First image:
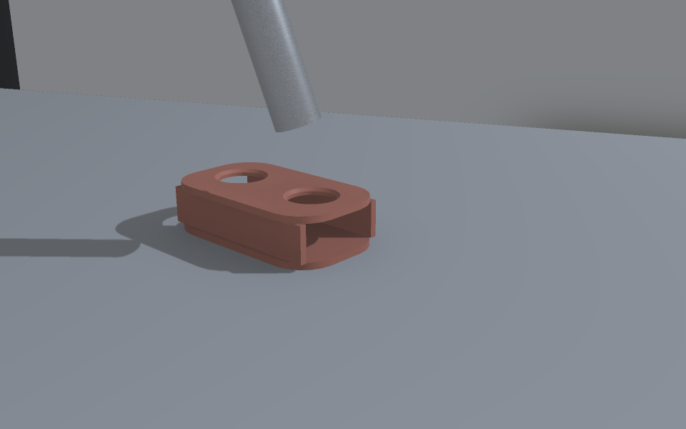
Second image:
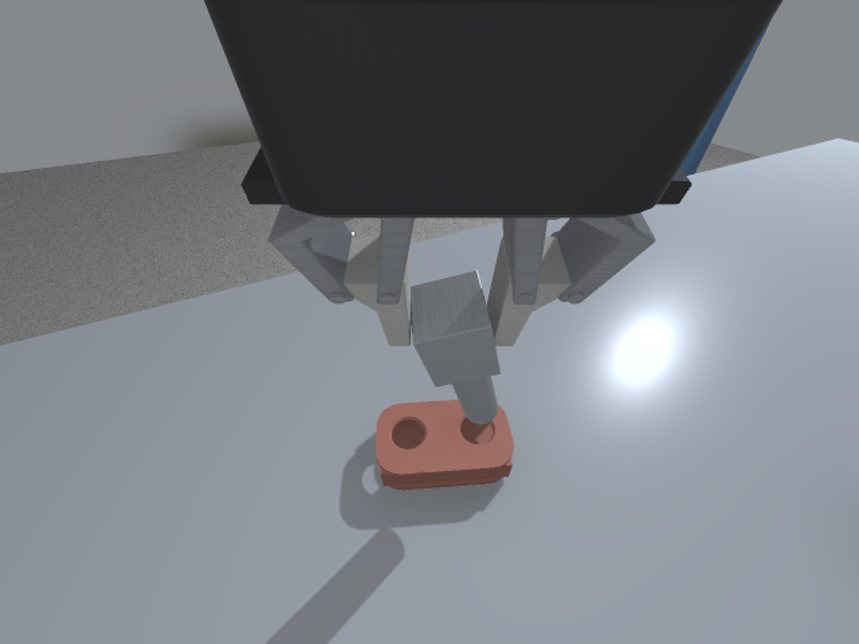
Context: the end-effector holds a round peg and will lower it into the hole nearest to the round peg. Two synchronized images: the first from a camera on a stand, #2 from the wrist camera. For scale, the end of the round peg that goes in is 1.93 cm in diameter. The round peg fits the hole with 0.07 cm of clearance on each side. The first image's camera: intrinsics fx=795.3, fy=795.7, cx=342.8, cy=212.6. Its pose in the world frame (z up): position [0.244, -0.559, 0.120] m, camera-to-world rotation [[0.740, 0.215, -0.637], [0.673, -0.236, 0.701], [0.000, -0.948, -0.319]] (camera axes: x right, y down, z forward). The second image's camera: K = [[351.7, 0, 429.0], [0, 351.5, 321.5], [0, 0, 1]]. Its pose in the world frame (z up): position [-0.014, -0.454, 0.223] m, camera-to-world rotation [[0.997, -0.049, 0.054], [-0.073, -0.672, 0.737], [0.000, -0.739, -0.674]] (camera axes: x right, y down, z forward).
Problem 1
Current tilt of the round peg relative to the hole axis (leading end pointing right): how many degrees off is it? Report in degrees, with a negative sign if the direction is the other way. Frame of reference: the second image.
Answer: 11
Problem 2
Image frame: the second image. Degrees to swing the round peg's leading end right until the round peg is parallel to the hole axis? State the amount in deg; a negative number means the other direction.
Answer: -11
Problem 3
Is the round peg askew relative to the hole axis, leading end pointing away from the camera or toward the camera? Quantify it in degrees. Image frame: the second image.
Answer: 14° away
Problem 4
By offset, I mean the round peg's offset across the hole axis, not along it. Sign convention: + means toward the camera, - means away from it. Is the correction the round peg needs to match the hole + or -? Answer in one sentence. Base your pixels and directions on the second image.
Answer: The correction is -.
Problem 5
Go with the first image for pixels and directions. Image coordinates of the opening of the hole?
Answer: (311, 195)
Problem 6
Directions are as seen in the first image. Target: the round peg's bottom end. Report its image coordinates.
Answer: (298, 124)
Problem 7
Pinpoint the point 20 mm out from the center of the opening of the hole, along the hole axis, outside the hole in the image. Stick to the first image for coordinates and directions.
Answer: (311, 147)
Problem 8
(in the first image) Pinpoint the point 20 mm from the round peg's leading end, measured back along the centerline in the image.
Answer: (282, 75)
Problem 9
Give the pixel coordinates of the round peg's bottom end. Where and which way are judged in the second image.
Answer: (480, 407)
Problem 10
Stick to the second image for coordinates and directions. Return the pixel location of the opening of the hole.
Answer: (476, 428)
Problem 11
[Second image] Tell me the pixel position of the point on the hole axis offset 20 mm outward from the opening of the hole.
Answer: (479, 410)
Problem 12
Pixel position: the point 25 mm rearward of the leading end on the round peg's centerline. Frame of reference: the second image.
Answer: (474, 388)
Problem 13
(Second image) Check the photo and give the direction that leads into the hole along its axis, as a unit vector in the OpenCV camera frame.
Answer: [0.00, 0.74, 0.67]
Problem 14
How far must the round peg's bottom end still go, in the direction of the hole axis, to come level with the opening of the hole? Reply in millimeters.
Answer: 30 mm
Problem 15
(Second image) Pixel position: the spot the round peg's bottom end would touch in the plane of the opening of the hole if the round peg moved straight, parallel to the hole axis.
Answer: (475, 435)
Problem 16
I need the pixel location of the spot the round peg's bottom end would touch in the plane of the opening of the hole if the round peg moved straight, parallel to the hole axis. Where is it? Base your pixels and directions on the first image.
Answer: (300, 197)
